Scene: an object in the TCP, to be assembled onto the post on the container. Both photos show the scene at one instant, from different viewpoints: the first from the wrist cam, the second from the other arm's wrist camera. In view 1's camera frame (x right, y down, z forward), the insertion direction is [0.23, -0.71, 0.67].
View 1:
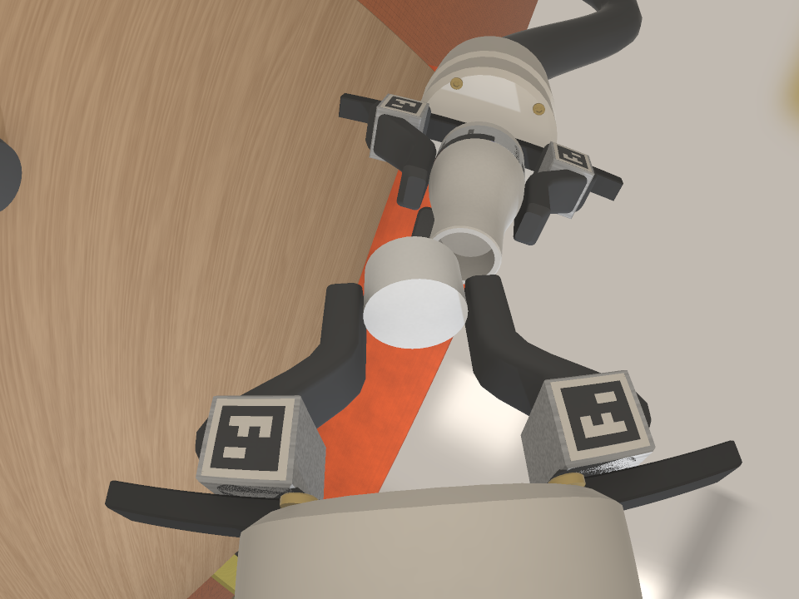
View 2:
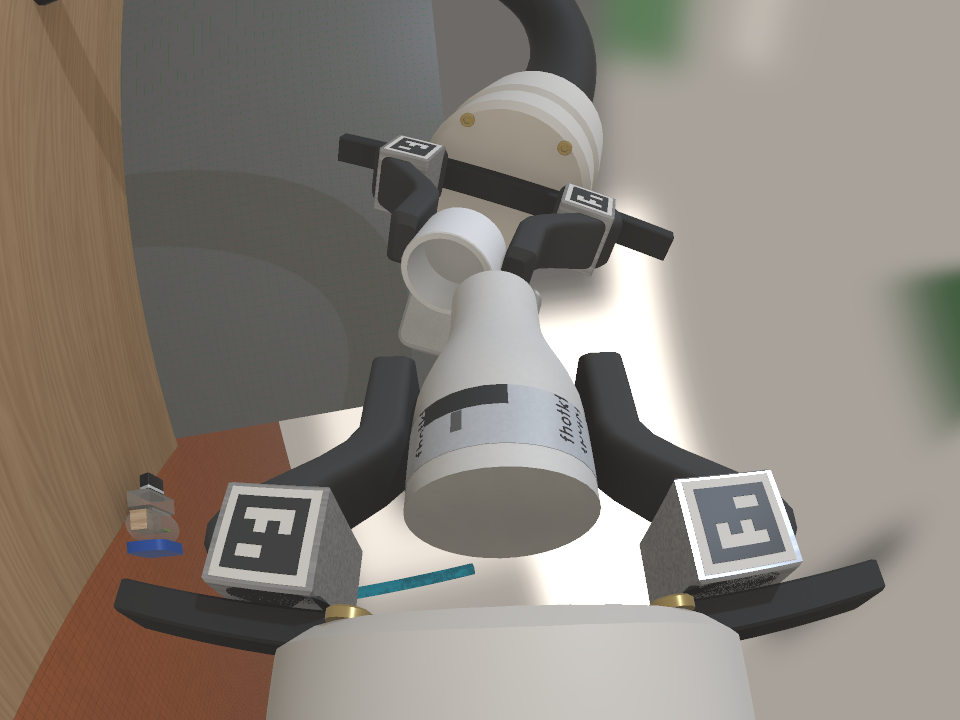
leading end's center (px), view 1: (412, 273)
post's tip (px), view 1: (463, 257)
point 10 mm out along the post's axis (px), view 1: (458, 283)
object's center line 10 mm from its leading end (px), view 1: (414, 301)
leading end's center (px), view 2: (445, 275)
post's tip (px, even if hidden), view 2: (494, 304)
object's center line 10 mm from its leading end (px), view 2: (457, 256)
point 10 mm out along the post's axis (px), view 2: (493, 280)
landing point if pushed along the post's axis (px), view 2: (444, 294)
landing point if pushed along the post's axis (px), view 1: (418, 253)
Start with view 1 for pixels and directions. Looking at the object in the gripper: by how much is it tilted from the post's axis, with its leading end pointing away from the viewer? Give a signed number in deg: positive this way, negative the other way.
3
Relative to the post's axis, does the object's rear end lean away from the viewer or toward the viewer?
toward
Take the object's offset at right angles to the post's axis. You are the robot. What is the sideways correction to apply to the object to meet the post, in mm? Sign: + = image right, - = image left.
+11.8 mm
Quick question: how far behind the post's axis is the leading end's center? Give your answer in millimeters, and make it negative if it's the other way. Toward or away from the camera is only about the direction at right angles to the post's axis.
2.6
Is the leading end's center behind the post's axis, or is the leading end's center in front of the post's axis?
behind
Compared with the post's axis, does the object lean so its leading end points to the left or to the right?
left
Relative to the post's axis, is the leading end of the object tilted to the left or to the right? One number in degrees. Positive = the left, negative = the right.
15
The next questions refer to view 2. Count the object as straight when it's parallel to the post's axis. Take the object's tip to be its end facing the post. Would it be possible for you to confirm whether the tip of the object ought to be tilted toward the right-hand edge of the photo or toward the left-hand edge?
It ought to be tilted toward the right-hand edge.
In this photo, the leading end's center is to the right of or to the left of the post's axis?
left
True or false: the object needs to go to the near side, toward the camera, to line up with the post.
False
